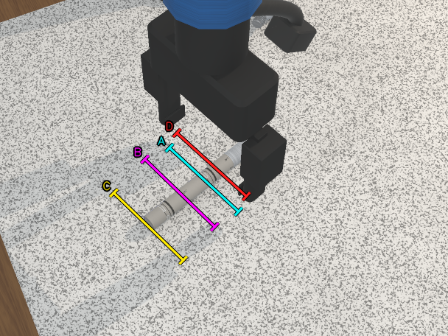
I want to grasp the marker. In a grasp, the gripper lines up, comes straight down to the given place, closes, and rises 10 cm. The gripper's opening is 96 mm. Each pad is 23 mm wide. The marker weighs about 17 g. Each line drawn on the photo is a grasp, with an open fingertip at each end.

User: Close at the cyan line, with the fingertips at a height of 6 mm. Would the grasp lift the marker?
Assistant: Yes
